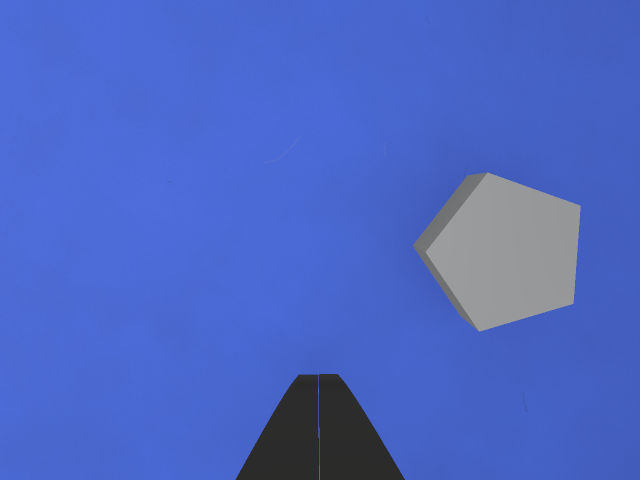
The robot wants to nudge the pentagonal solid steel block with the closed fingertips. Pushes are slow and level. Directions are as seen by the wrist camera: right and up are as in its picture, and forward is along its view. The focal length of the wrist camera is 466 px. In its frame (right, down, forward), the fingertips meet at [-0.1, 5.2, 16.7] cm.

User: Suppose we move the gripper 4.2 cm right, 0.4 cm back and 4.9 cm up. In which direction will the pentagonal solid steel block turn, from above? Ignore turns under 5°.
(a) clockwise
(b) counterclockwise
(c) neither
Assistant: a
